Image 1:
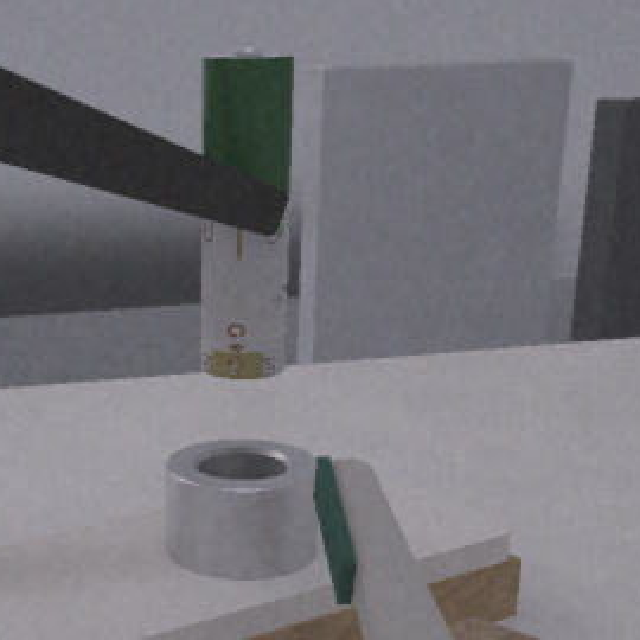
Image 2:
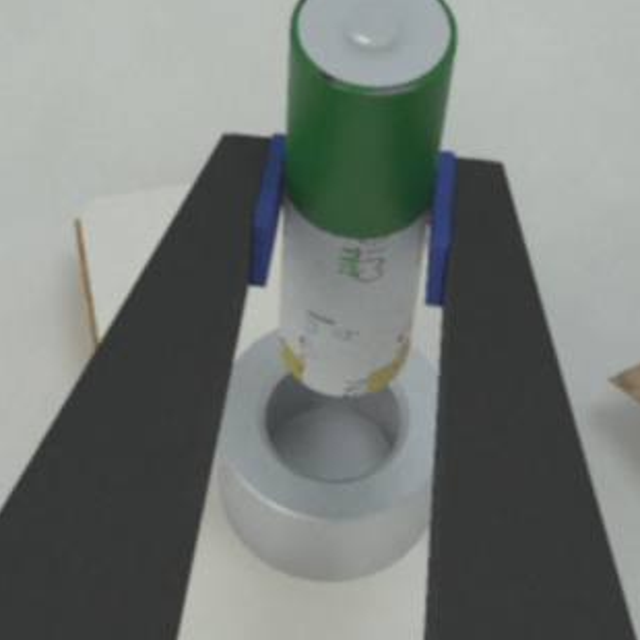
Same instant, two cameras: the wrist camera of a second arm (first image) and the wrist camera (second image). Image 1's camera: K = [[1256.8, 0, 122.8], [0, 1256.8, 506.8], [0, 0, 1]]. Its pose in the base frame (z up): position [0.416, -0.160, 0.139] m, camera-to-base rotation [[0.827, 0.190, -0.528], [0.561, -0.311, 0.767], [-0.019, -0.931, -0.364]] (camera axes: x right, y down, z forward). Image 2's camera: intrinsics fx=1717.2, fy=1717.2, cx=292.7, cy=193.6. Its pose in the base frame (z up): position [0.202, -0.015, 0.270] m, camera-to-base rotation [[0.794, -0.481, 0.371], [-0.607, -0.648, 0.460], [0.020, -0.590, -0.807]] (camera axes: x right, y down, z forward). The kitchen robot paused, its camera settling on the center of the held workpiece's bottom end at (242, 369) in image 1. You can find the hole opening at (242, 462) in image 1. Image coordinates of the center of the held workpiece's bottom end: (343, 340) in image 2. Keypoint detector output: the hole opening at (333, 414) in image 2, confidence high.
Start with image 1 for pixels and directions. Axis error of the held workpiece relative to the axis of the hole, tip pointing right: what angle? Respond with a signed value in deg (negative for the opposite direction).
0
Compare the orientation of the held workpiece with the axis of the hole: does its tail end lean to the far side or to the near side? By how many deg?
0°
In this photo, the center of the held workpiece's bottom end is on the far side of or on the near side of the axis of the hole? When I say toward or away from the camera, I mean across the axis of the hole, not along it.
near side
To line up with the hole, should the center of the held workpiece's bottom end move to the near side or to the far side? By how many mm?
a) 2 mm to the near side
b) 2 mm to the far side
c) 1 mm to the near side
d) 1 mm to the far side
d
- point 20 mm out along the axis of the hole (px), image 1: (244, 377)
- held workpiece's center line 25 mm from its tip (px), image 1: (244, 255)
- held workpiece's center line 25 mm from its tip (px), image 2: (353, 237)
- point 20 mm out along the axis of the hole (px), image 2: (338, 344)
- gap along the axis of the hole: 22 mm
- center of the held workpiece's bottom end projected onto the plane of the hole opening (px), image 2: (337, 417)
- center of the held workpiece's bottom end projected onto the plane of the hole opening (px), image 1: (241, 463)
